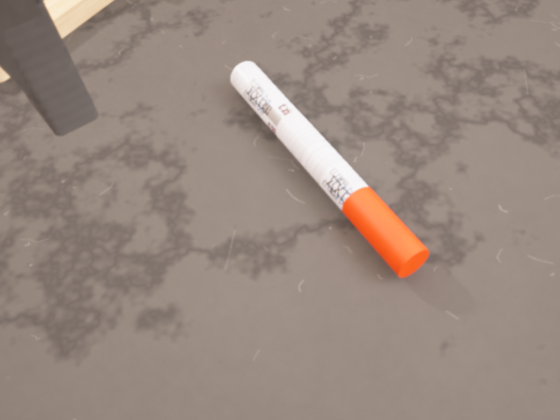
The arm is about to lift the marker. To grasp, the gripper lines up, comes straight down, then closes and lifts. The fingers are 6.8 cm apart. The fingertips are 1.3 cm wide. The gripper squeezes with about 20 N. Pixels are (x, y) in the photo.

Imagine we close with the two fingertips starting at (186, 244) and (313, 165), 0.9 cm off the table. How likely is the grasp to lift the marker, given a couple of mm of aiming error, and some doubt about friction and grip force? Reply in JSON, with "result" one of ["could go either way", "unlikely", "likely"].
{"result": "unlikely"}
